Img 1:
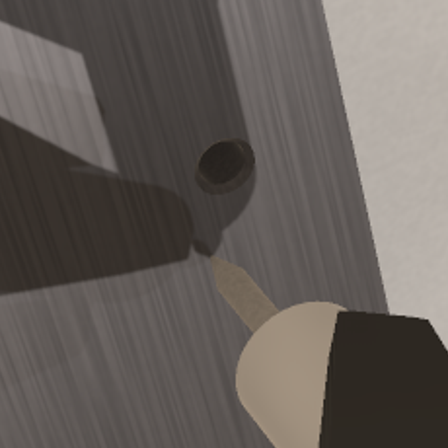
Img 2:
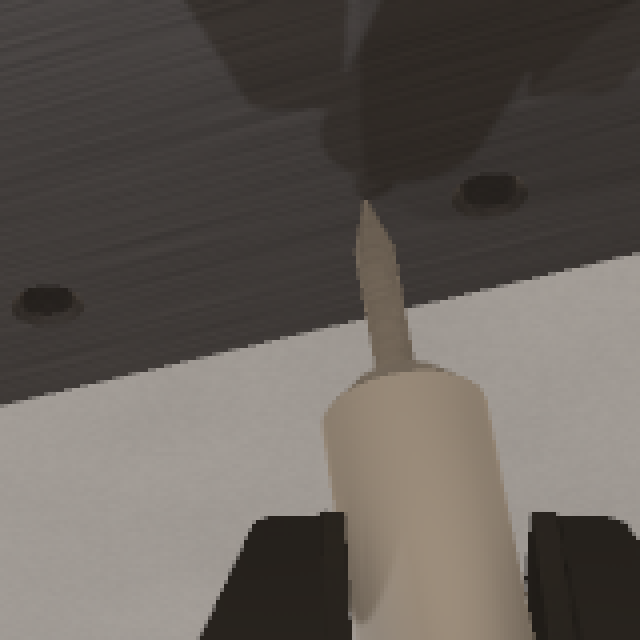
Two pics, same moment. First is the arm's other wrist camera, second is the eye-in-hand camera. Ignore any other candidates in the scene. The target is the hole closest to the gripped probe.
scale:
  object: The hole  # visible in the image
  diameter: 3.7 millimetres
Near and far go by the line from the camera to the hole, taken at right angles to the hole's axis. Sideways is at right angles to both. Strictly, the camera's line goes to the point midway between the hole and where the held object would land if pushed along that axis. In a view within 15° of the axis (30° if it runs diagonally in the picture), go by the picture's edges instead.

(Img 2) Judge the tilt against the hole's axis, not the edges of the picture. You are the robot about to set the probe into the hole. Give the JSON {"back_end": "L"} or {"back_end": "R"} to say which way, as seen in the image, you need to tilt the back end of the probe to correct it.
{"back_end": "L"}
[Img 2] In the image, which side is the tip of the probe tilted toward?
Left
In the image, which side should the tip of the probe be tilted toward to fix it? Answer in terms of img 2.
Right
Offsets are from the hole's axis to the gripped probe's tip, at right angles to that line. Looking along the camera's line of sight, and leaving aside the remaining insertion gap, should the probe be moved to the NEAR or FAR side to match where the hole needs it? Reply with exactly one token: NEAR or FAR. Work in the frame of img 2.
FAR
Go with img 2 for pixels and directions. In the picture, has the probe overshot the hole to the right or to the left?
It has overshot to the left.
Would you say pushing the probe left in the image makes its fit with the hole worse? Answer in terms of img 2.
Yes
